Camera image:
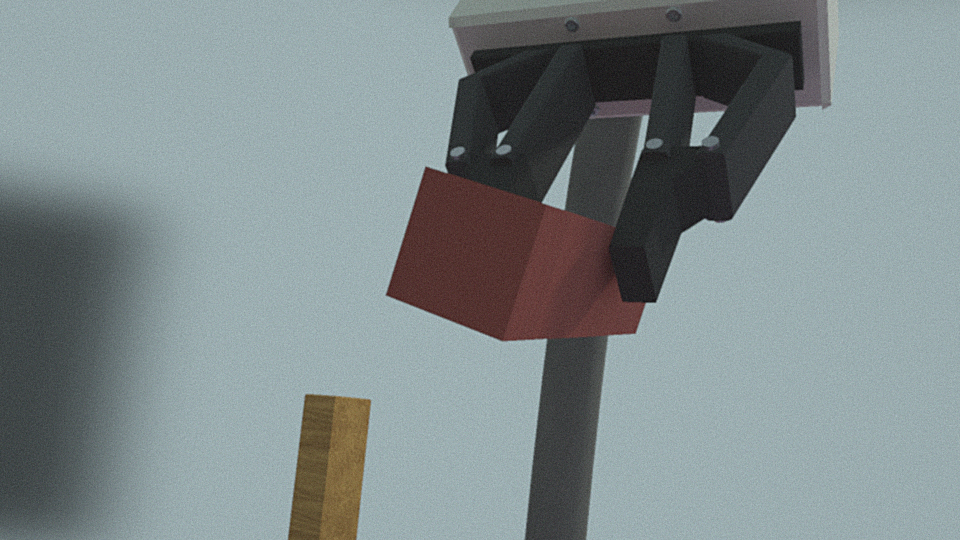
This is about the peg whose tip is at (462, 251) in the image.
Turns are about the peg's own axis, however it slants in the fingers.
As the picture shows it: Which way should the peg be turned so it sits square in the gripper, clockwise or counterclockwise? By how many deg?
counterclockwise, 17 deg
